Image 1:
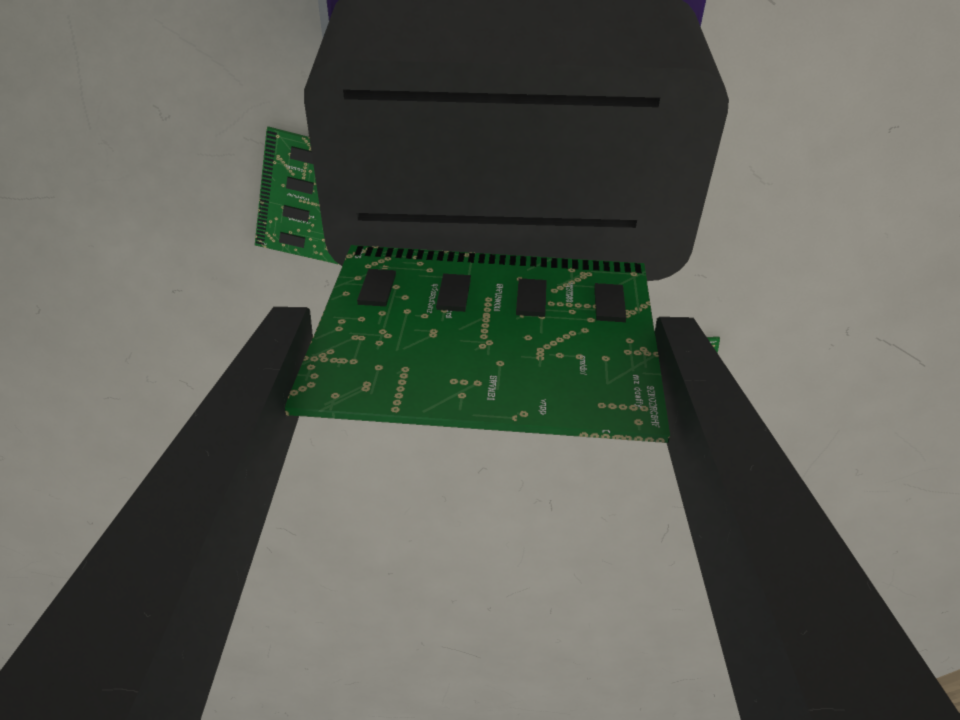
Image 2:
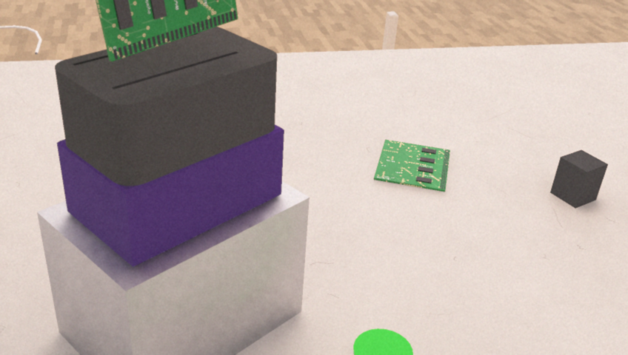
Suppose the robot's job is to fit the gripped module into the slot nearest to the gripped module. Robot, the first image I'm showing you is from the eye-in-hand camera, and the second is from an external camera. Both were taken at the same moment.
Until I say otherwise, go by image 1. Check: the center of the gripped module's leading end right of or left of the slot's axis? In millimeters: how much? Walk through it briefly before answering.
Leading end at [496, 257], slot at [496, 220]
Gap along the axis ≈ 12.1 mm
Pushed straight in, it lands at [496, 220]
Its miss has a component of 0.1 px left
Scale that way ≈ 4.85 px/mm
Offset = 0.1 / 4.85 = 0.0 mm
Final answer: 0.0 mm

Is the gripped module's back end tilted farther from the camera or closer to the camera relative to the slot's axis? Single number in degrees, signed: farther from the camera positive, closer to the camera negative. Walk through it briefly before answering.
If it were straight, the gripped module would be seen about 38° from end-on
It's seen about 31° from end-on
Its back end leans 38 - 31 = 7° closer to the camera, so its leading end points farther from the camera
Final answer: -7

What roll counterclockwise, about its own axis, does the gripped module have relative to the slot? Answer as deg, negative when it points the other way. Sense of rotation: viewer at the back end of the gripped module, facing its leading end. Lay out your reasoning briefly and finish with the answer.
Across its leading end, its midline runs from [355, 248] to [639, 266]
Matched to the slot, that would run from [355, 248] to [639, 266]
So it's rolled about 0°
Final answer: 0

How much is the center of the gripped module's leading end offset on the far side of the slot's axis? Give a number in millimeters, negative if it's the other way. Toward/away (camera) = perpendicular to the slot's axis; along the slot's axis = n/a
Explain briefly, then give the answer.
Image 1: leading end at [496, 257], slot at [496, 220]
Image 2: leading end at [178, 38], slot at [179, 69]
Let g be the gap along the axis, d the offset away from image 1's camera, and s the offset to the right in image 1
s ≈ 0.0 mm
In image 1 it looks 7.1 mm out along the axis: 0.58 g + 0.81 d = 7.1
In image 2 it looks 11.1 mm out along the axis: 0.92 g - 0.31 d + 0.23 s = 11.1
Solving: g = 12.1 mm, d = 0.1 mm
Final answer: 0.1

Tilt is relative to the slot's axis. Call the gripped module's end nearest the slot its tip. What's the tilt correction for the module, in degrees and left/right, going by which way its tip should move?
3° left

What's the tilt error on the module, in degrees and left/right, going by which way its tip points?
3° right
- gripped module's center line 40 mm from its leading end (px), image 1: [479, 388]
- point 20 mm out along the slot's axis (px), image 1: [496, 282]
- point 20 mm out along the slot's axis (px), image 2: [177, 18]
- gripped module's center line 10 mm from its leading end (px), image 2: [173, 12]
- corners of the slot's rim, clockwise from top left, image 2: [112, 87], [234, 51], [237, 53], [115, 89]
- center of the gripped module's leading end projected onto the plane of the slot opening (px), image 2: [179, 69]
